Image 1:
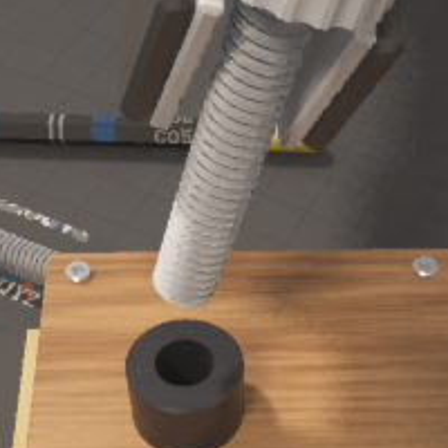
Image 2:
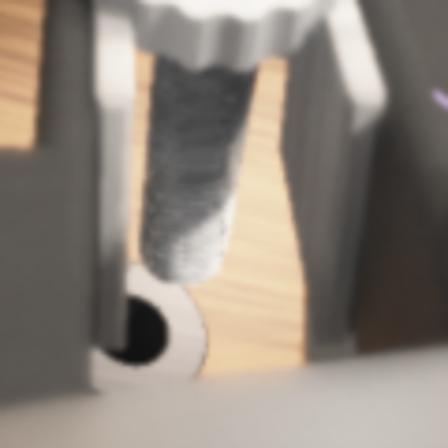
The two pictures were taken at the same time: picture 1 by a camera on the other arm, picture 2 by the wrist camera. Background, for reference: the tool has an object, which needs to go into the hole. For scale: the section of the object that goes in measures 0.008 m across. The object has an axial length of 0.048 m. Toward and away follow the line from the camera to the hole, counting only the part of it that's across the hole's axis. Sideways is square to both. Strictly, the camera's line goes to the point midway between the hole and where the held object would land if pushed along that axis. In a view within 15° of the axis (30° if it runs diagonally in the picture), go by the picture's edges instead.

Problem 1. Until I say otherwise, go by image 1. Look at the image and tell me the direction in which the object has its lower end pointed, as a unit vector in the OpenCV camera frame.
[-0.30, 0.56, 0.77]

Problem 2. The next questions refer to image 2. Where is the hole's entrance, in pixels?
[130, 329]

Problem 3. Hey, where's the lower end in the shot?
[181, 250]

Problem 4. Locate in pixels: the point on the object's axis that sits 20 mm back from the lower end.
[196, 134]

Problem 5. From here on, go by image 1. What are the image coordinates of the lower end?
[183, 285]

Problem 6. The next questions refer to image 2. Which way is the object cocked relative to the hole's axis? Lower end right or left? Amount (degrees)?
13° right

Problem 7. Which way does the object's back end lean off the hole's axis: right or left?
left

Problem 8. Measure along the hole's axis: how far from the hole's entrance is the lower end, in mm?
16.5 mm

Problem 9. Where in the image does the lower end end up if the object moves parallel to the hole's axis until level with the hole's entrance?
[124, 323]

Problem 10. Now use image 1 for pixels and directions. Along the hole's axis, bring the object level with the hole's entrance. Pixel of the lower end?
[189, 366]

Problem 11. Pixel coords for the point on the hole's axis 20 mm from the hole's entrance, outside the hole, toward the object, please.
[176, 262]

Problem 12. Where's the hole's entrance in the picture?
[184, 362]

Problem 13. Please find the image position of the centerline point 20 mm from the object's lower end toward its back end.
[225, 159]

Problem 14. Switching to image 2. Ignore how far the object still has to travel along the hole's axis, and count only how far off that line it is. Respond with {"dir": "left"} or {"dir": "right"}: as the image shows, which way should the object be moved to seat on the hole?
{"dir": "right"}

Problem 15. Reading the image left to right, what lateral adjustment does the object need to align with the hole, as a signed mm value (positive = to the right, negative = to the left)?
+0.9 mm

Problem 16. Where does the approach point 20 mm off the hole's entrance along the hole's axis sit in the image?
[201, 240]

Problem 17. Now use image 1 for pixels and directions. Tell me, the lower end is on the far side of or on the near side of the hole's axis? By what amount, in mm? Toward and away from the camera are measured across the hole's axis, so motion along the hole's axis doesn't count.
0.6 mm to the near side
